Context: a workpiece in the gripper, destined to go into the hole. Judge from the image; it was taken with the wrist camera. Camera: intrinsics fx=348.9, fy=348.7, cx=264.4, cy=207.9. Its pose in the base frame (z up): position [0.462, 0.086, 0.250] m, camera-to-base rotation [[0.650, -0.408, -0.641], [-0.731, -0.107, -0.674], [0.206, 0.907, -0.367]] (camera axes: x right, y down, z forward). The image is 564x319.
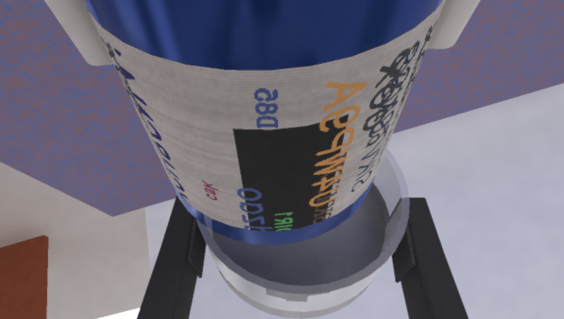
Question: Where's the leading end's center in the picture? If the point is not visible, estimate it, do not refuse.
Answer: (272, 156)
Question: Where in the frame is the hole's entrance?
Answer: (299, 188)
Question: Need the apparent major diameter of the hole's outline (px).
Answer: 200
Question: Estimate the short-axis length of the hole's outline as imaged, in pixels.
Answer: 169
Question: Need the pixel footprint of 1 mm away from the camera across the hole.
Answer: 2.8
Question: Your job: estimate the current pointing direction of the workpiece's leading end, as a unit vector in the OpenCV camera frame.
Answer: [0.04, 0.50, 0.86]
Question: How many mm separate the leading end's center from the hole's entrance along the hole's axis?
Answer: 16.3 mm
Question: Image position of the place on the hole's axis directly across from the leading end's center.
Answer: (302, 155)
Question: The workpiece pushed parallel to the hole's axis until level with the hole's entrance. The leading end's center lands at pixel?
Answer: (273, 189)
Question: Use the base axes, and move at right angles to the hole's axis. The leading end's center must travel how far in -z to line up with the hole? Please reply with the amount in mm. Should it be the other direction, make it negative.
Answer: -1.7
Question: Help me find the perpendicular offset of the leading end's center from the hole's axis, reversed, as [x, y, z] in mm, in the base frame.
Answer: [5.5, -5.7, 1.7]
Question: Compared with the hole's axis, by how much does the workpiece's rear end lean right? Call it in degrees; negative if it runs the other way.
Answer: 0.0
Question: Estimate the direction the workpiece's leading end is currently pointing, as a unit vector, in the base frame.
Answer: [-0.73, -0.67, 0.15]
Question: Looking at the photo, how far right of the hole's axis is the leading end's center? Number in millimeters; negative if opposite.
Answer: -8.1
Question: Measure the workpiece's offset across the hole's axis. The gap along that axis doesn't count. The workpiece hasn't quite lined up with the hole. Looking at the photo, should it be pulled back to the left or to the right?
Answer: It should be pulled back to the right.
